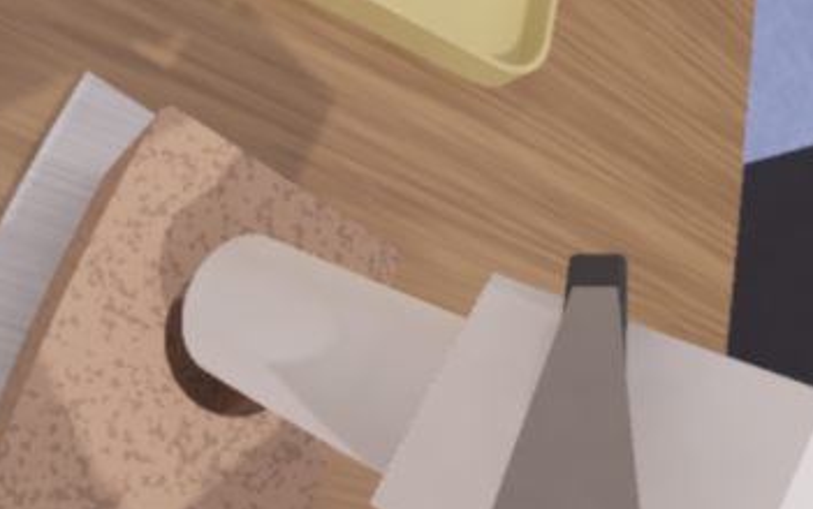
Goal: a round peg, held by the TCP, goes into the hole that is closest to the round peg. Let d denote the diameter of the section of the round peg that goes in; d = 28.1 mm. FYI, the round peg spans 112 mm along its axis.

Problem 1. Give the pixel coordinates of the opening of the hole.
x=234, y=341
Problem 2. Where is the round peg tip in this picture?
x=235, y=302
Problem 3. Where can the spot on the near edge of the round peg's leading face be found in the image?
x=186, y=324
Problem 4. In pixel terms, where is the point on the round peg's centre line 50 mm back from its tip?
x=425, y=397
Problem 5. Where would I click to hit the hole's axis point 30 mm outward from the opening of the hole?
x=296, y=324
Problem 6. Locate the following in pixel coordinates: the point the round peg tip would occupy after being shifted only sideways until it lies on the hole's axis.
x=251, y=336
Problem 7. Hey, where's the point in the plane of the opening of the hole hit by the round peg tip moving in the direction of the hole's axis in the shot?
x=219, y=309
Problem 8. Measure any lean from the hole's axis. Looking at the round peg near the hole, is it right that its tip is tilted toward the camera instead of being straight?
Yes
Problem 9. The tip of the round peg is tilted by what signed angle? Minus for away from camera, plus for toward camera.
+10.6°
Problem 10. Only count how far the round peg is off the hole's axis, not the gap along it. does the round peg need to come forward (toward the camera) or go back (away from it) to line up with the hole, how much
back, 1 mm
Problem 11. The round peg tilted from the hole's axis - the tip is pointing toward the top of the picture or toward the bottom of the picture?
up
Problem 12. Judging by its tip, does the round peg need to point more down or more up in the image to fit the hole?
down
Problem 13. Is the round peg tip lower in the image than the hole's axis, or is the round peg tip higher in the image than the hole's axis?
higher
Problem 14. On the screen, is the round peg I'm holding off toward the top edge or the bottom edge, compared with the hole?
top
